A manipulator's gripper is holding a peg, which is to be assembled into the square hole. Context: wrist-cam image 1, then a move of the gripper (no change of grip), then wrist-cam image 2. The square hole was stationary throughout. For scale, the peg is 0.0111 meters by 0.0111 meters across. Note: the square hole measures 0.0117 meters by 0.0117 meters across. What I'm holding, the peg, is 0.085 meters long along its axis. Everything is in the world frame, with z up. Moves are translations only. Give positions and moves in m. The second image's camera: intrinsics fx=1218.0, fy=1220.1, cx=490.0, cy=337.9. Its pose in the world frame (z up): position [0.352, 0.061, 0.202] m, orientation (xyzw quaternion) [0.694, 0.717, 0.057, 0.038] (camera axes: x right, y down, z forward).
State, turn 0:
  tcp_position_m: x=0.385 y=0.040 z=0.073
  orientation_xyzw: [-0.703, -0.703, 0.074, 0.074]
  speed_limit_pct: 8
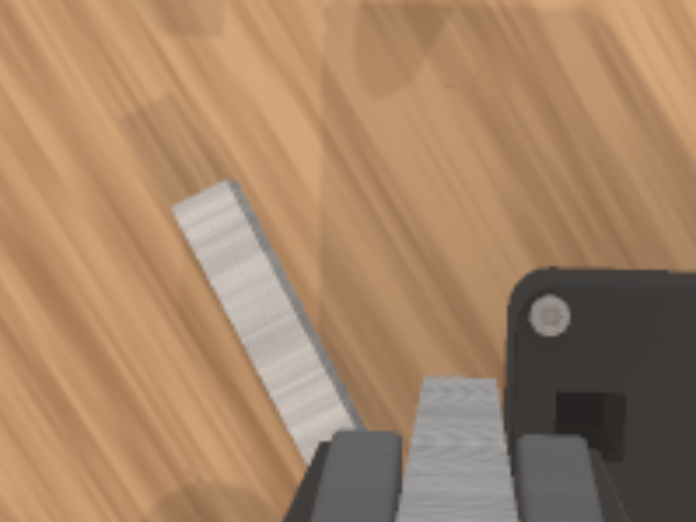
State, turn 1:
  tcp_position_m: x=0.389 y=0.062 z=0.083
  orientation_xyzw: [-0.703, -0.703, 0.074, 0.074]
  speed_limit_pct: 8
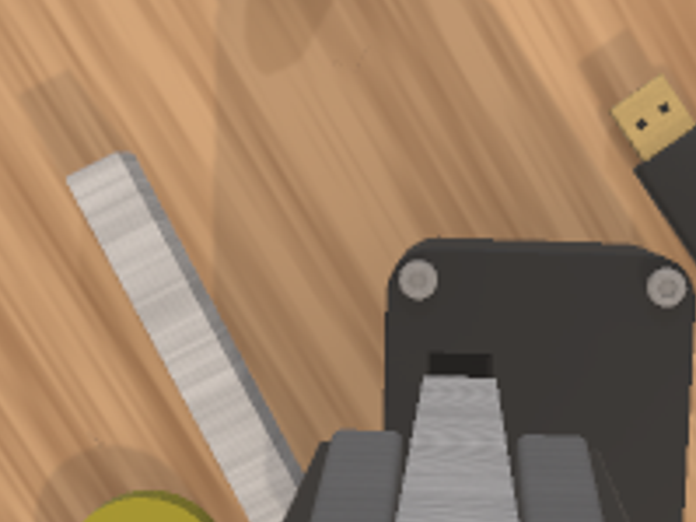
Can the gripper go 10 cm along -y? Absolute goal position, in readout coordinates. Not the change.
x=0.389 y=-0.038 z=0.083

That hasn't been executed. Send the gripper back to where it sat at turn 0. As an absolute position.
x=0.385 y=0.040 z=0.073

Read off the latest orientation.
[-0.703, -0.703, 0.074, 0.074]
